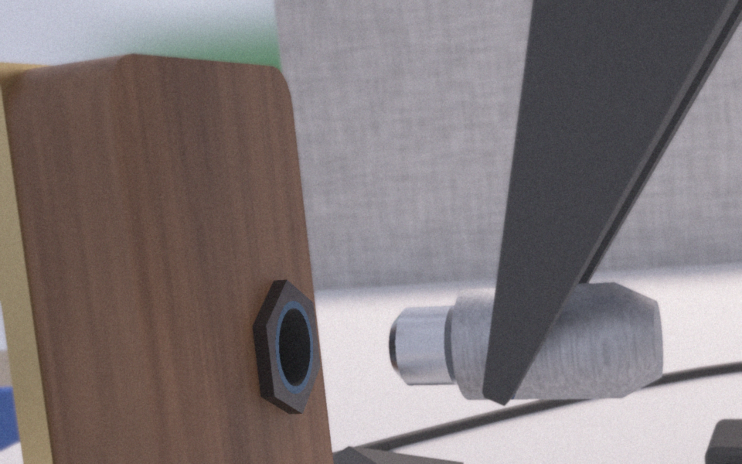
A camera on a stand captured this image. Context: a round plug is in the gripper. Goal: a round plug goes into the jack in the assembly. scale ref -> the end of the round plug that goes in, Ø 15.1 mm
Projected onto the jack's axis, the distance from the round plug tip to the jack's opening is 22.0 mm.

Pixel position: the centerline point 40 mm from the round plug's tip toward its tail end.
(606, 340)
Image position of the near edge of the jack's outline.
(278, 347)
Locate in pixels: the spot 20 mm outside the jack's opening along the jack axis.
(388, 343)
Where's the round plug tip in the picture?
(398, 346)
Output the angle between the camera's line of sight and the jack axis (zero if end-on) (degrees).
66 degrees
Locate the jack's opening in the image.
(295, 347)
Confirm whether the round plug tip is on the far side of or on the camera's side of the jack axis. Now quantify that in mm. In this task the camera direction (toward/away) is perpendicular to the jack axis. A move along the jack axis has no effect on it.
Camera's side, 0.5 mm
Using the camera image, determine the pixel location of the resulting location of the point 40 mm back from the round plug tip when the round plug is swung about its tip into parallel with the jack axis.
(607, 338)
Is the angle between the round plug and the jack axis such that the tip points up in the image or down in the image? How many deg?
0 degrees
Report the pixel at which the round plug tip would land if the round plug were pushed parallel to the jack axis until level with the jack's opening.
(294, 350)
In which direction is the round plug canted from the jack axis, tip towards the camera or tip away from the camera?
Away
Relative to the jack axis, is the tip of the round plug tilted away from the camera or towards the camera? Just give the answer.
Away
